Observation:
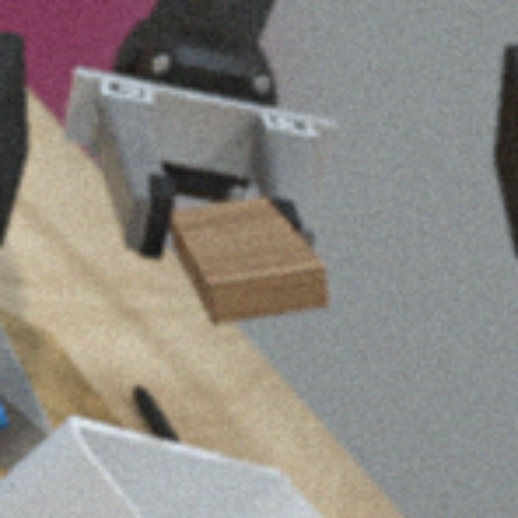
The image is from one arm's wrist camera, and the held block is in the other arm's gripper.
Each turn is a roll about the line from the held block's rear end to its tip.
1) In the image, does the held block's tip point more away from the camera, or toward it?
toward

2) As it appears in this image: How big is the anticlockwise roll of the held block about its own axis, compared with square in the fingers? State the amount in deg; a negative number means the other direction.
19
